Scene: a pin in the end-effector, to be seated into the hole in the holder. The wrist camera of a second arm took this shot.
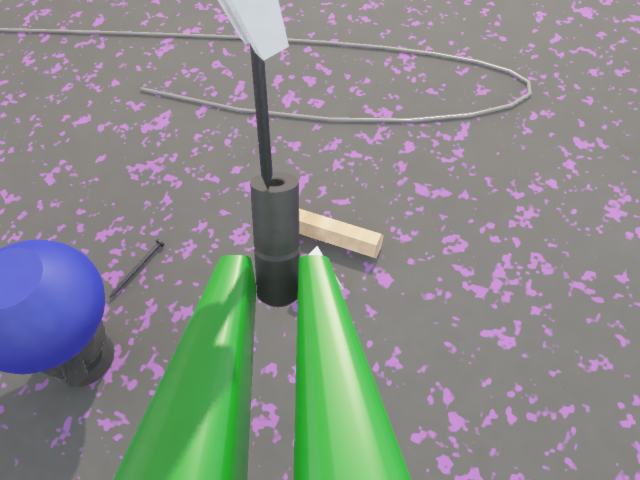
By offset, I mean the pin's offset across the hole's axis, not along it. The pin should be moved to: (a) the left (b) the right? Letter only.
b
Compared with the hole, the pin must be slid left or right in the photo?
Right
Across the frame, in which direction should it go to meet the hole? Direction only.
right
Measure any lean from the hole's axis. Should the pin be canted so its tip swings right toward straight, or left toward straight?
Left
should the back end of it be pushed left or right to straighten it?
right
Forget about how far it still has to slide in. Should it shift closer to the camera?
No
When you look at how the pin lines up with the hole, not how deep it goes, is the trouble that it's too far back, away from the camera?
No
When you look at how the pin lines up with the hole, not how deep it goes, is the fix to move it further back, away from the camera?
Yes
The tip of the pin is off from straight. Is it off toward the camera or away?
away
